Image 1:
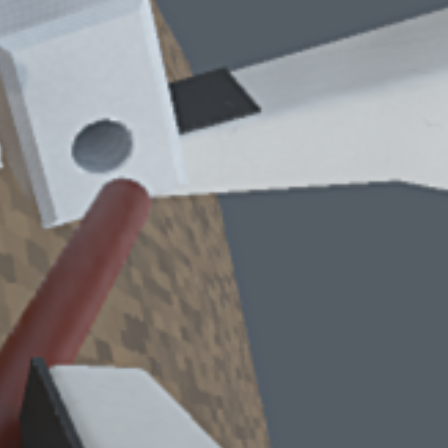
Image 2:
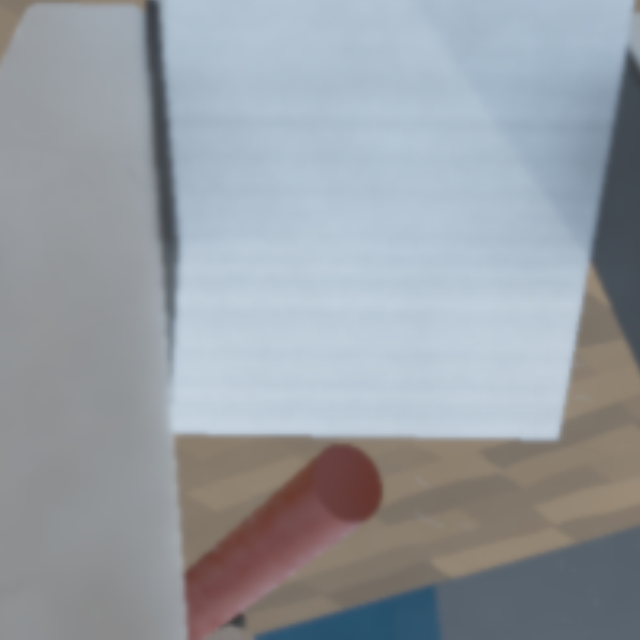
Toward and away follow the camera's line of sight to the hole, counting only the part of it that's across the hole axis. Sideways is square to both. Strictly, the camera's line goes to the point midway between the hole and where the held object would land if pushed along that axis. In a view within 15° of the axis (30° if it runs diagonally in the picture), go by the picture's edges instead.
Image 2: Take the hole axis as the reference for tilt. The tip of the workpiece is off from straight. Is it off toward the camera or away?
toward
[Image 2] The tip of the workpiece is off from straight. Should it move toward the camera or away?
away
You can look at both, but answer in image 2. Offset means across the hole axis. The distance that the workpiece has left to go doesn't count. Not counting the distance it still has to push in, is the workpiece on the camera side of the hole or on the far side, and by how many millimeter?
On the far side, 1.4 mm.
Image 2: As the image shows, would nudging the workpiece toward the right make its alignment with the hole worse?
No
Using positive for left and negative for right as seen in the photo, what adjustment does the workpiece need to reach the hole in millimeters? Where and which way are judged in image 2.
-1.2 mm
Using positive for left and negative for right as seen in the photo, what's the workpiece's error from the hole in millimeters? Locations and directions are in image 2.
+1.2 mm
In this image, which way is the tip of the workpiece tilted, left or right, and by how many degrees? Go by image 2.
Right, 18 degrees
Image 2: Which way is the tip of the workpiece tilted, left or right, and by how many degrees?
Right, 18 degrees
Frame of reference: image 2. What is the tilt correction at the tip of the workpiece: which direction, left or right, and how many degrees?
Left, 18°
